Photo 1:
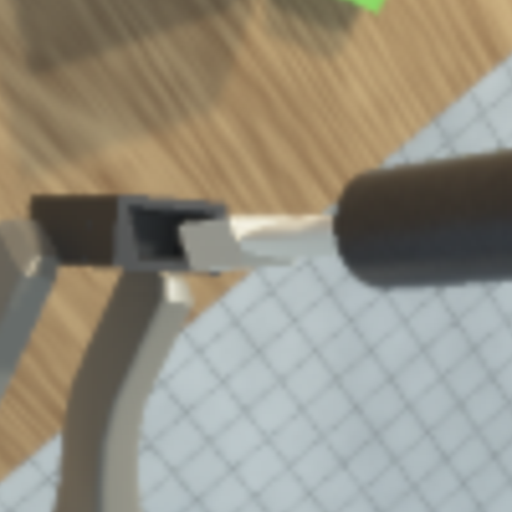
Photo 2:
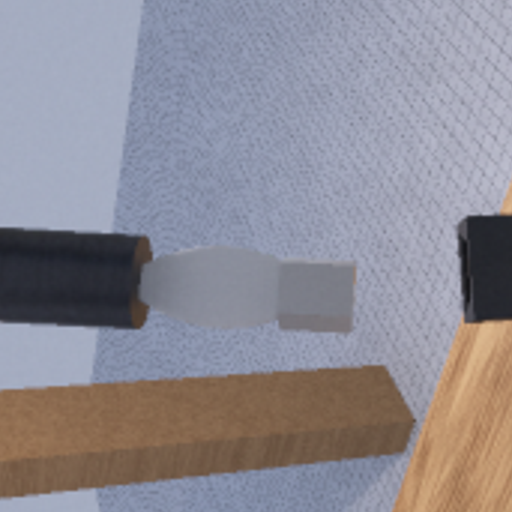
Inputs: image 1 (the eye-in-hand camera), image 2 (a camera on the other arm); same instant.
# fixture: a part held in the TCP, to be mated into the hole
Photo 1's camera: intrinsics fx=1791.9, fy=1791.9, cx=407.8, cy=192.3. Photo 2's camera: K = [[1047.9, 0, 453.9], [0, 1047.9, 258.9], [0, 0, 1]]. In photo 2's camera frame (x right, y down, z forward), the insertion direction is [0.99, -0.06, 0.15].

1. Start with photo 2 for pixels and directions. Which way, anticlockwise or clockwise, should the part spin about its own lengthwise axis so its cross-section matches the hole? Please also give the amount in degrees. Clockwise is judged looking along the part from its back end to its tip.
5° clockwise

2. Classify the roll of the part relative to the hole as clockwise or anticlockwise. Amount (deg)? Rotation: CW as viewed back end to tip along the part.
5° anticlockwise

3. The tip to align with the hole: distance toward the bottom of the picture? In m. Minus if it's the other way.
-0.002

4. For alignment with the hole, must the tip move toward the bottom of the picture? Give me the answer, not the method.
No

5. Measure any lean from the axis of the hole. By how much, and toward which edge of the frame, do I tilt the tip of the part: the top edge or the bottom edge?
7° toward the top edge

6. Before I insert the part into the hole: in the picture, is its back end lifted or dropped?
Lifted

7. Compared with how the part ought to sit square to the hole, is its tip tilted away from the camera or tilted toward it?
Toward it

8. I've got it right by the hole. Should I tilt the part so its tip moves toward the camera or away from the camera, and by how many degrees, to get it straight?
Tip away from the camera, 6°
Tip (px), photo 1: (215, 247)
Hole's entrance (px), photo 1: (171, 235)
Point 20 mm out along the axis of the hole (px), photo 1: (253, 238)
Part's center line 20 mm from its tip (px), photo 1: (330, 234)
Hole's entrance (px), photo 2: (465, 271)
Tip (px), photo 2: (354, 294)
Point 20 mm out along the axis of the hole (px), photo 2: (318, 280)
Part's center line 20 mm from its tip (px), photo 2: (203, 285)
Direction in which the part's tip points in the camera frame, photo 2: [1.00, 0.06, 0.05]
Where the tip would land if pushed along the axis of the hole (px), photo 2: (467, 286)
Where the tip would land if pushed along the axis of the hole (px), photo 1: (153, 244)
